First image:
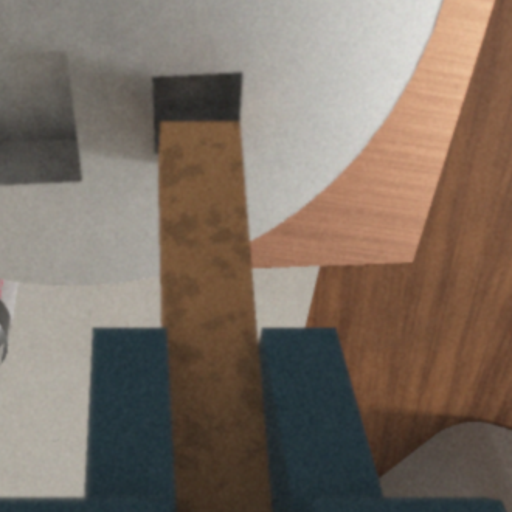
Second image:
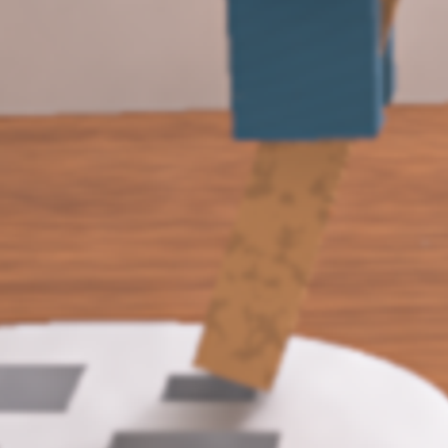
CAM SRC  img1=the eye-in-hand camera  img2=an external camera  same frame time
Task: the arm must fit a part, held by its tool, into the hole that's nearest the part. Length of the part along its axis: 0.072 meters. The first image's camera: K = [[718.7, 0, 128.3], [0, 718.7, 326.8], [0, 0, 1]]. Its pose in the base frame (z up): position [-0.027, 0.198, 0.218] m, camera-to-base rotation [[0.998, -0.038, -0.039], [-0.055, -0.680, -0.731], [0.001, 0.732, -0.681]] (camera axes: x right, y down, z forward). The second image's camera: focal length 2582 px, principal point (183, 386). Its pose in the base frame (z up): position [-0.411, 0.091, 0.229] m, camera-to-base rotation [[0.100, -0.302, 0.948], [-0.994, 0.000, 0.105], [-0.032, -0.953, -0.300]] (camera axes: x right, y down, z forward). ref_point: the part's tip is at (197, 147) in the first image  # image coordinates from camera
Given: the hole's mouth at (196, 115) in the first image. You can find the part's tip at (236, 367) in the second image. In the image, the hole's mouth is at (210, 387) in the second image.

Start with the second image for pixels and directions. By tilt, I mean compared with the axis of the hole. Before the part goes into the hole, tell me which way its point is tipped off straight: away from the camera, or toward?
Away

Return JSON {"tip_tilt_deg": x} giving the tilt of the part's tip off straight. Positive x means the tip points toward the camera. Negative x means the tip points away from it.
{"tip_tilt_deg": -3}

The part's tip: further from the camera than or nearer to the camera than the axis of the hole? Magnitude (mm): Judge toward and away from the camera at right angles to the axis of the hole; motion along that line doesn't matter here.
0.5 mm nearer

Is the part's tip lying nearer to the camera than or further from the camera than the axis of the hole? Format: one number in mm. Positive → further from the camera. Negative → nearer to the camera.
-0.5

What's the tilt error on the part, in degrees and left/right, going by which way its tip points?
18° left

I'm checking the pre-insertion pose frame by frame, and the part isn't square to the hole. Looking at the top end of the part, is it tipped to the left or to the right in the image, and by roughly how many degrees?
To the right, about 18°
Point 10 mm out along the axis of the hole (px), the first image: (200, 147)
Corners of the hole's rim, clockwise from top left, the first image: (152, 76), (243, 71), (238, 150), (154, 154)
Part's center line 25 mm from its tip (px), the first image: (203, 271)
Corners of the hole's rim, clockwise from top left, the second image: (168, 373), (261, 373), (254, 402), (157, 402)
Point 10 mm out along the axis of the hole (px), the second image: (208, 327)
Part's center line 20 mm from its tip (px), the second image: (272, 252)
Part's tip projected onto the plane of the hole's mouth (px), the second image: (236, 388)
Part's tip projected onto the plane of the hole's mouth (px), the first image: (195, 136)
